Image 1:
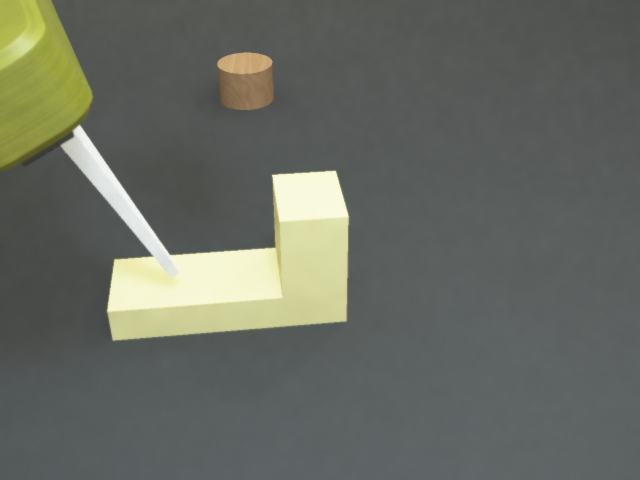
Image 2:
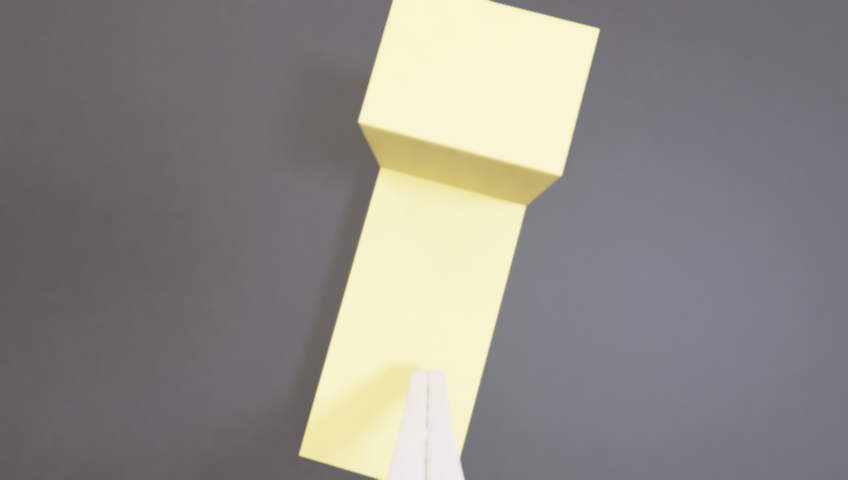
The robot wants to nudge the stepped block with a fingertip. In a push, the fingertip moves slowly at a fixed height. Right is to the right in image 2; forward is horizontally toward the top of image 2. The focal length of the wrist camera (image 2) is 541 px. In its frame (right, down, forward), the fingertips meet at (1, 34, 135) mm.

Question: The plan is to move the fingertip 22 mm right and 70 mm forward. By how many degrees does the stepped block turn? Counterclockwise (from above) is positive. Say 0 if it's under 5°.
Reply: 15

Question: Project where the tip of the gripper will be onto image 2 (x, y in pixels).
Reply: (514, 102)

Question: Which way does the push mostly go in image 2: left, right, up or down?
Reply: up

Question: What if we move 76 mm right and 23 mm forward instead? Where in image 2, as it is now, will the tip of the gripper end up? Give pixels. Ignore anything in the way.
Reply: (732, 282)

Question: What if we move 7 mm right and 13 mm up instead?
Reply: (457, 386)

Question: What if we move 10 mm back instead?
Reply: (428, 415)
